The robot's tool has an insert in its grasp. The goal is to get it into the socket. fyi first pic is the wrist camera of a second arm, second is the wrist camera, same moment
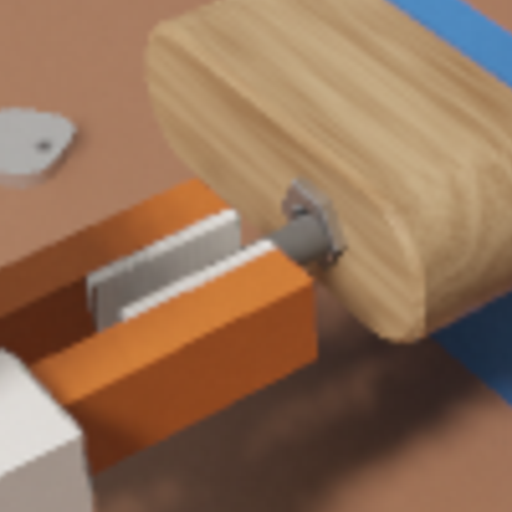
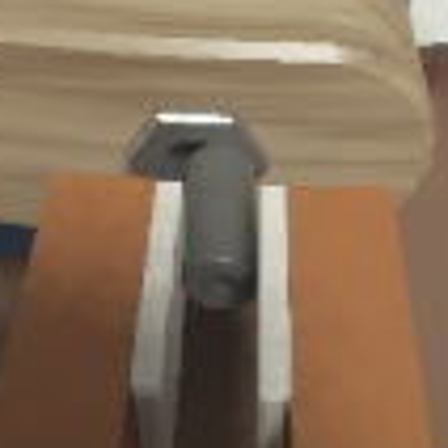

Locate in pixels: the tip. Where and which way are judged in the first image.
(314,235)

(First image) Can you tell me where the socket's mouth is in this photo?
(306,226)

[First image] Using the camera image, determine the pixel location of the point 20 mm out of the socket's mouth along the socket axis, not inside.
(189,283)

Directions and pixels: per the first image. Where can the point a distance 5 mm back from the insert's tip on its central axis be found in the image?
(286,250)

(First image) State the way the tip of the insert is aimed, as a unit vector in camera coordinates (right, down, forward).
[0.75, -0.46, 0.48]

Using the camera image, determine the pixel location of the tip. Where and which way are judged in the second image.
(219,170)

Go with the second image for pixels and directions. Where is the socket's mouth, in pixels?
(195,167)

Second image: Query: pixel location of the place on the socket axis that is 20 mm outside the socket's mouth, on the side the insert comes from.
(181,312)

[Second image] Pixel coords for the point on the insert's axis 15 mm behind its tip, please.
(221,276)

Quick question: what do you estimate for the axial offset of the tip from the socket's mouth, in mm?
0.3 mm

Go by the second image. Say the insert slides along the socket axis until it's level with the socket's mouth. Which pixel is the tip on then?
(219,168)

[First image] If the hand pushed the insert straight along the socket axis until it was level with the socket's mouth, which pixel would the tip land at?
(316,234)

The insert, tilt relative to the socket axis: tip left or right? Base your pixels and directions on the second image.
Left
